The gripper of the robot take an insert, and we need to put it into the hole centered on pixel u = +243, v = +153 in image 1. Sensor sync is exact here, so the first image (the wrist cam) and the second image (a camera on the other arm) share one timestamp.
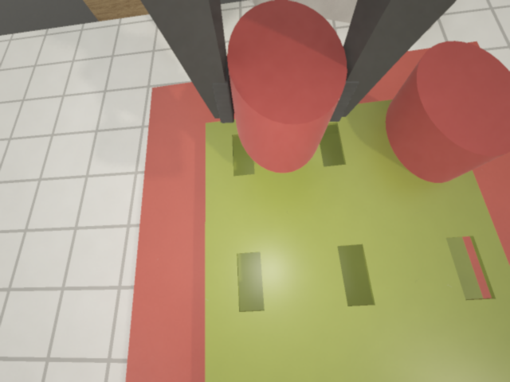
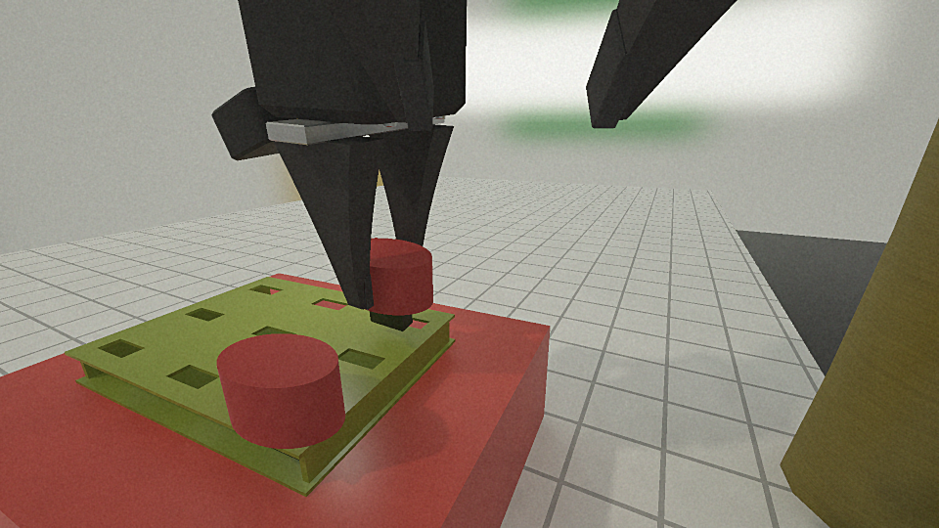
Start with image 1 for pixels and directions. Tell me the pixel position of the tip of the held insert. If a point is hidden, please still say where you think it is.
[275, 142]
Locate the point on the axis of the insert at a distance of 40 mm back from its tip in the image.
[285, 56]
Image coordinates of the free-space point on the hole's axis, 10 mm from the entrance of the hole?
[239, 142]
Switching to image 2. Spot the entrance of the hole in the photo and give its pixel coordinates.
[408, 321]
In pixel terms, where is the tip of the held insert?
[391, 322]
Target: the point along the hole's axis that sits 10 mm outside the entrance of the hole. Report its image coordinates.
[407, 305]
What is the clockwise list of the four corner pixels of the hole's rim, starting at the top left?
[386, 321], [396, 314], [429, 321], [420, 329]
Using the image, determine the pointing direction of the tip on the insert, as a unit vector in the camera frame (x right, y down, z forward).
[-0.02, 0.90, 0.43]
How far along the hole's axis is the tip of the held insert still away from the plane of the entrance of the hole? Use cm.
0.66 cm
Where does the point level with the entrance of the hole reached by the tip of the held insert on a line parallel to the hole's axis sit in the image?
[392, 333]
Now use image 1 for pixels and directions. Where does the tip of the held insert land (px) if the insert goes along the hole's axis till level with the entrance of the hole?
[275, 149]
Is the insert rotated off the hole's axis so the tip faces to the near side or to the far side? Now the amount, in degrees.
Near side, 3°
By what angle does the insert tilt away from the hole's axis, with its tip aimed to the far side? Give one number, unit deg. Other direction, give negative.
-3
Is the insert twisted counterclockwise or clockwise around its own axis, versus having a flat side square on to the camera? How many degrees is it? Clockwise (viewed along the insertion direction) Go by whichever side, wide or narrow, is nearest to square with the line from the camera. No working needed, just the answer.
Counterclockwise, 10°
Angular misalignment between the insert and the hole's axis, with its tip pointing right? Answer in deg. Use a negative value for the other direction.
-6
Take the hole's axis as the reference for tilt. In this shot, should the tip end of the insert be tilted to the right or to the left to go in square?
It should be tilted to the right.
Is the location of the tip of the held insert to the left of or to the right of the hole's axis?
Right
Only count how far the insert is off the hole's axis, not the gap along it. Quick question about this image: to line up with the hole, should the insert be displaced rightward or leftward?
It should be displaced leftward.
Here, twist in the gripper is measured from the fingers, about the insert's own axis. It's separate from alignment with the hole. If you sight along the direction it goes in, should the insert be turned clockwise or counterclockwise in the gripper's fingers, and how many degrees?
Clockwise, 2 degrees
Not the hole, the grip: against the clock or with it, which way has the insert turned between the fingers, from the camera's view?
against
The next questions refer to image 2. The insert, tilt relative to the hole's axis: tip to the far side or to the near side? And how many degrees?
Far side, 7°
